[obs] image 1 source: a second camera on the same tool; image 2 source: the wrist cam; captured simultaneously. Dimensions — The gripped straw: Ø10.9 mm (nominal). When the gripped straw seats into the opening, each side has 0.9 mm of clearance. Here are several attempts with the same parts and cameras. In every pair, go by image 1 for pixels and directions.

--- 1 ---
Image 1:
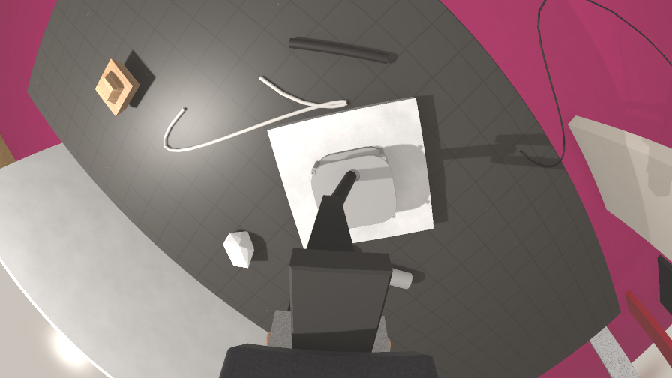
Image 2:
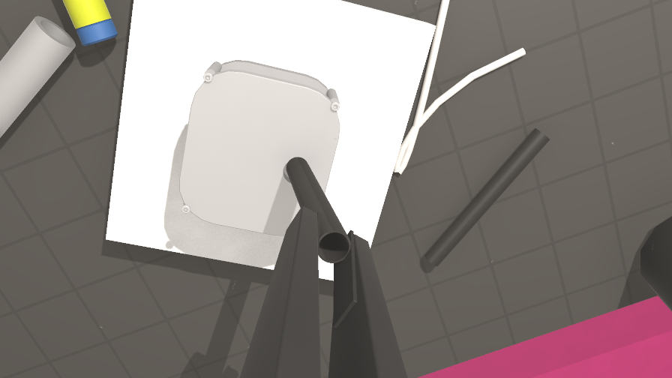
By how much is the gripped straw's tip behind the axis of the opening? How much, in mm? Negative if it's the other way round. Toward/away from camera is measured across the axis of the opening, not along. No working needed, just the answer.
0.6
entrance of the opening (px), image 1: [353, 175]
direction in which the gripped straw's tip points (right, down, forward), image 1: [0.20, -0.30, 0.93]

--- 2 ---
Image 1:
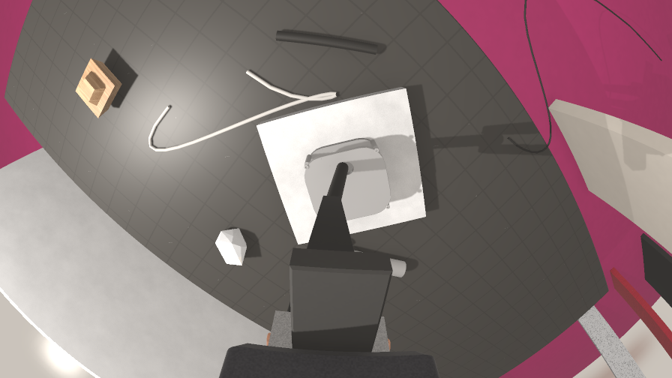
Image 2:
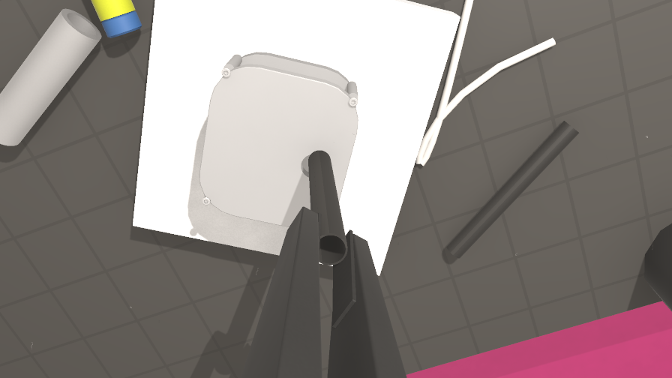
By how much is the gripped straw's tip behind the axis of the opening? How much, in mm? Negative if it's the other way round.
-1.3
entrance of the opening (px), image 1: [346, 168]
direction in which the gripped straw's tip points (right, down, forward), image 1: [0.11, -0.39, 0.91]

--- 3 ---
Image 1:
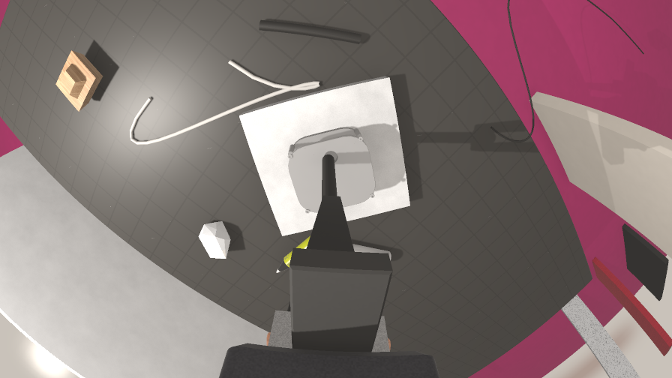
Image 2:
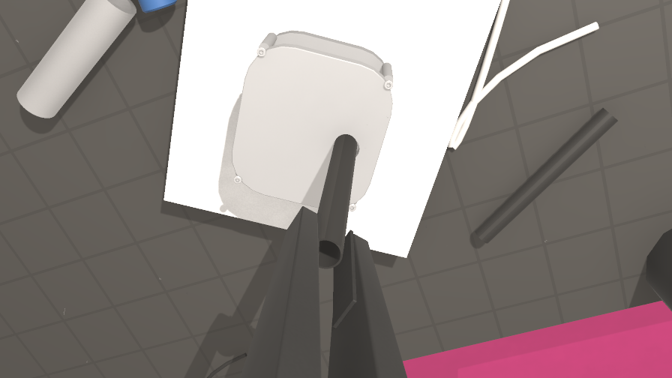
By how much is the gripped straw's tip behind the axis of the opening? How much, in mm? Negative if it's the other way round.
1.2
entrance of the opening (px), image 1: [330, 157]
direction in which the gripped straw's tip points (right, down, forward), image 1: [-0.04, -0.47, 0.88]

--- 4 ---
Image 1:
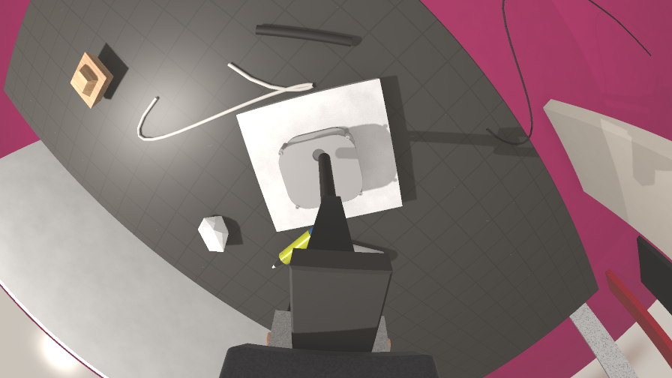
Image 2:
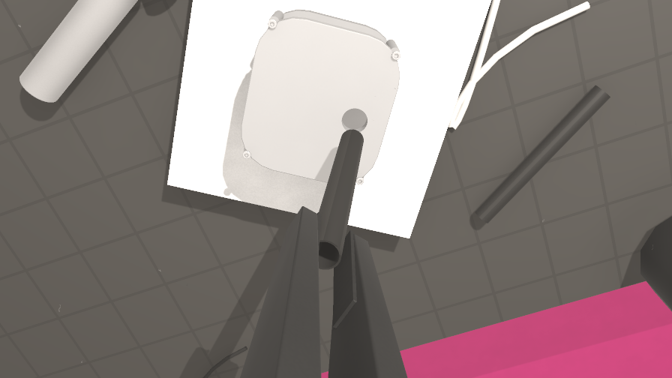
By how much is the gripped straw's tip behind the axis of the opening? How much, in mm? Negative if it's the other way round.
-2.0
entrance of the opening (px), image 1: [319, 155]
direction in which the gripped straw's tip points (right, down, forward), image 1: [-0.08, -0.48, 0.87]

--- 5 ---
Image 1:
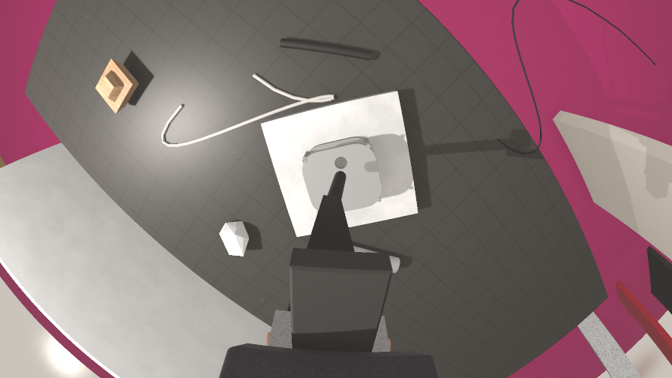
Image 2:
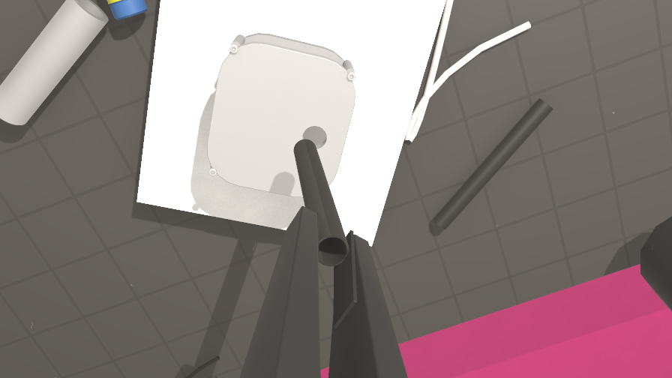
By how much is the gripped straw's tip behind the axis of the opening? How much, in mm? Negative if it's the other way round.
5.5
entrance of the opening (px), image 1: [340, 162]
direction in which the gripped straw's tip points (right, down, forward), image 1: [0.09, -0.31, 0.95]
